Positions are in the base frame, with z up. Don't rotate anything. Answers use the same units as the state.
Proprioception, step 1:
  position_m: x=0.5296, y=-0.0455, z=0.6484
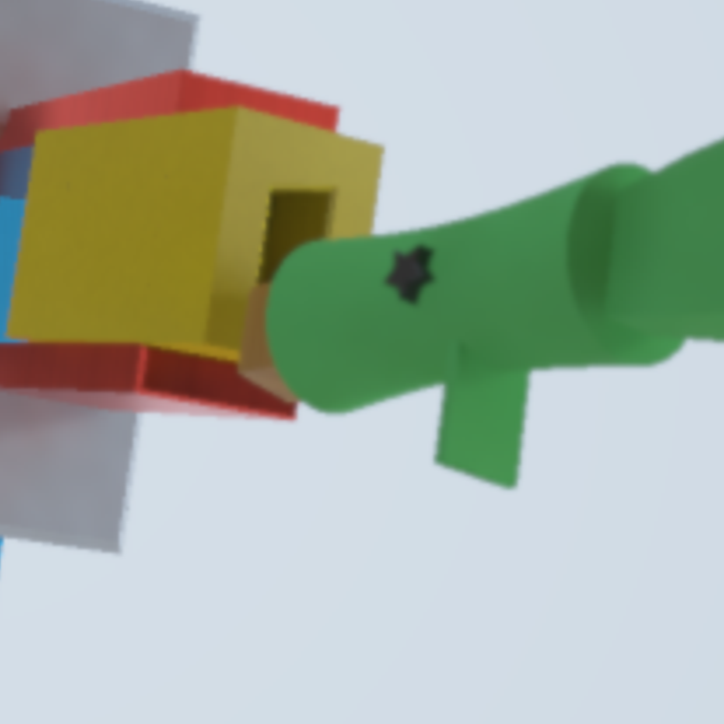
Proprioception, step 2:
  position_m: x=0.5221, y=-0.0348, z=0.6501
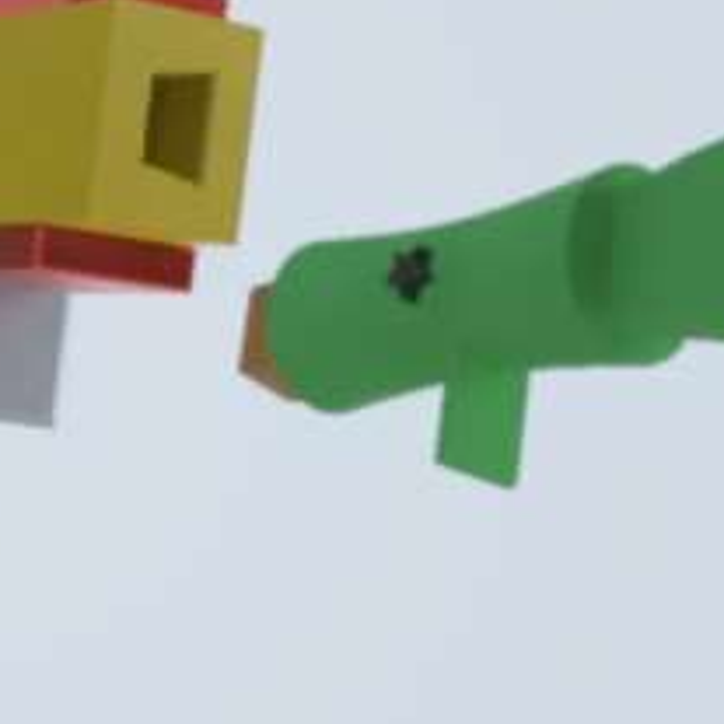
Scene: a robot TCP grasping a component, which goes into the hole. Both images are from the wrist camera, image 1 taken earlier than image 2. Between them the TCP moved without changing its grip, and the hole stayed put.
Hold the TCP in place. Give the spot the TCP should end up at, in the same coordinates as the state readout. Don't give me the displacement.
x=0.5221, y=-0.0348, z=0.6501
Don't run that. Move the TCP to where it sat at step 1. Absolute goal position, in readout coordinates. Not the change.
x=0.5296, y=-0.0455, z=0.6484
